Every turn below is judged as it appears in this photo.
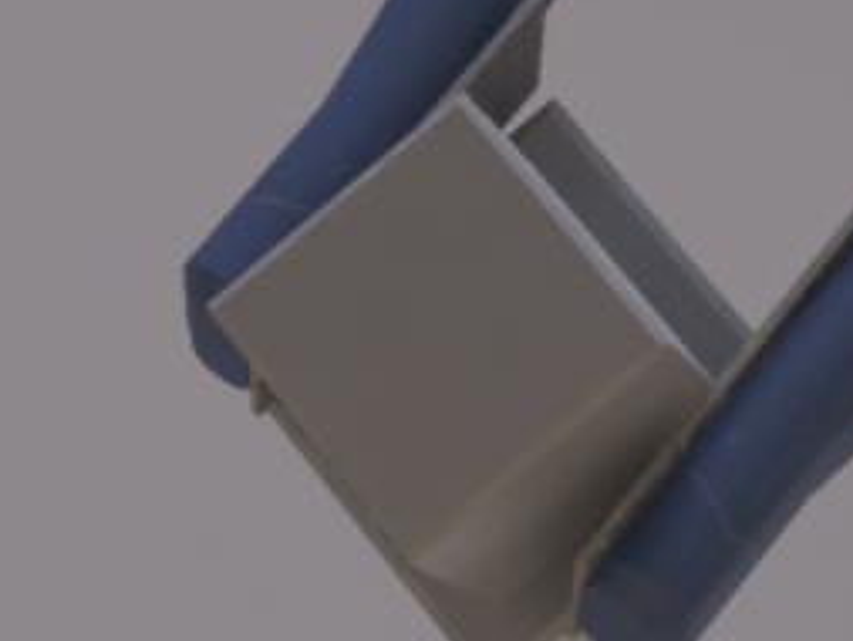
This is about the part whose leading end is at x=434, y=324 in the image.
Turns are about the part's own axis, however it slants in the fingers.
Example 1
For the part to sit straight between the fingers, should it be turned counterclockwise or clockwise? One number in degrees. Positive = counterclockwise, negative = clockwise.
16
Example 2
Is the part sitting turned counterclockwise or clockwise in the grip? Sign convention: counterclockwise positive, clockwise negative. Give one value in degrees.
-16
